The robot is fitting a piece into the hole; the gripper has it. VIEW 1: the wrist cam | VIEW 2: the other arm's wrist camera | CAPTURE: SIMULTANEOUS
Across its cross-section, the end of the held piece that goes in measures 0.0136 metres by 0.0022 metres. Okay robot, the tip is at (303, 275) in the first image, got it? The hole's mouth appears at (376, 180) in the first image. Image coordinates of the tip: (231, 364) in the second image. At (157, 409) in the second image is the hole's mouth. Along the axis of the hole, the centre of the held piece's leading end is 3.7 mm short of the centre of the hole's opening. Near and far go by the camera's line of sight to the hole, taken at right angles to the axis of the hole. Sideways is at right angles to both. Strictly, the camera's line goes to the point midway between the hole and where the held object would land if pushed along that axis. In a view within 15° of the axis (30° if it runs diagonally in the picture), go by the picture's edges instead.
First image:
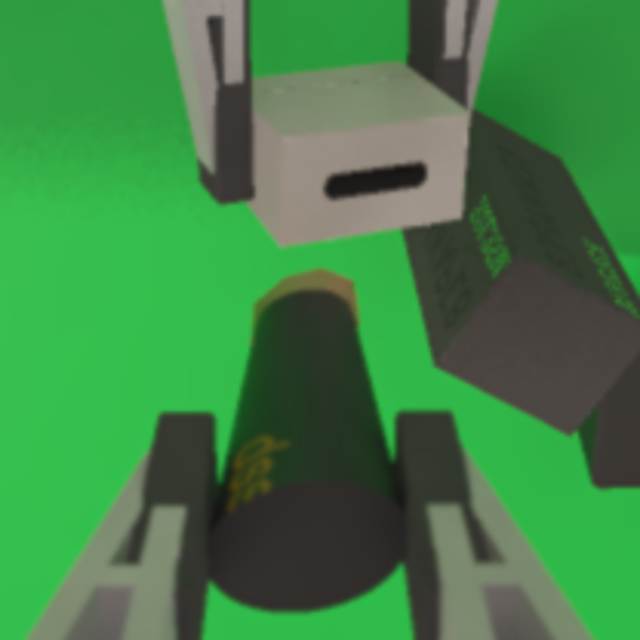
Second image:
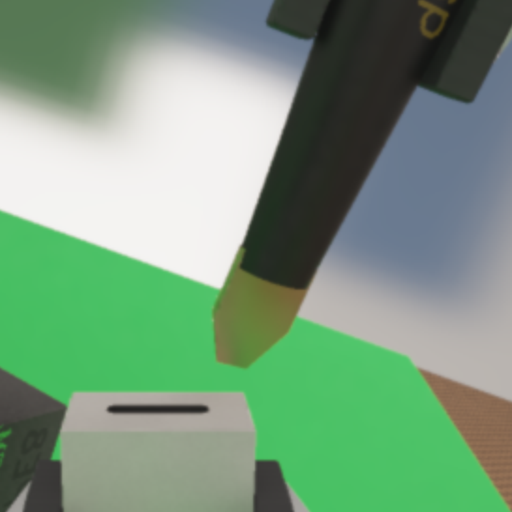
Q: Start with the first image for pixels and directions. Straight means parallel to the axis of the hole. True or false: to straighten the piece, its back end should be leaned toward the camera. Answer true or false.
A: false
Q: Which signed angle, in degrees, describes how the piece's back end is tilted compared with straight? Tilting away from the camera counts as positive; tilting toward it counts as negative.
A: -18°
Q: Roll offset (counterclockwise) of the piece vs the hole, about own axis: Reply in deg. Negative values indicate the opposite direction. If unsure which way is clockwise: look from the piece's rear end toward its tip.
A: 14
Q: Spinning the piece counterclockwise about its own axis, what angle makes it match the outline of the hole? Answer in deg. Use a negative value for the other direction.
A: -14
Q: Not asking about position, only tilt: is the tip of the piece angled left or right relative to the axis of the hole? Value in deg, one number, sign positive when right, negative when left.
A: 11
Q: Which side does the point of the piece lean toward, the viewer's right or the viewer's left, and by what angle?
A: The viewer's right, 11°
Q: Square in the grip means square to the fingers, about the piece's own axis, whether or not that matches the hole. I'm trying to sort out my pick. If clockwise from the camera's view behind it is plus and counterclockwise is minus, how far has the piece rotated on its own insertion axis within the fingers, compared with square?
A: -14°
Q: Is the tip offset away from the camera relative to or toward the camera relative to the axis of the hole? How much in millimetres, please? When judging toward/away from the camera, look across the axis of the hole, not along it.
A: 1.0 mm away
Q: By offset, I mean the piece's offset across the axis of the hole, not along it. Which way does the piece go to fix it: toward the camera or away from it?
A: Toward the camera, 1.0 mm.
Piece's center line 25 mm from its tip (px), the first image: (304, 353)
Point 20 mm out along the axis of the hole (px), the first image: (440, 243)
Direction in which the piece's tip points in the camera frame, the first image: [0.02, -0.33, 0.95]
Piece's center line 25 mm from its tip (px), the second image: (295, 221)
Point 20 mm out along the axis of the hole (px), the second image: (157, 278)
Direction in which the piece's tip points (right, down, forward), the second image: [-0.34, 0.85, 0.39]
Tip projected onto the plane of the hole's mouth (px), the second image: (230, 386)
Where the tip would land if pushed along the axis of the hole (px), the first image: (294, 262)
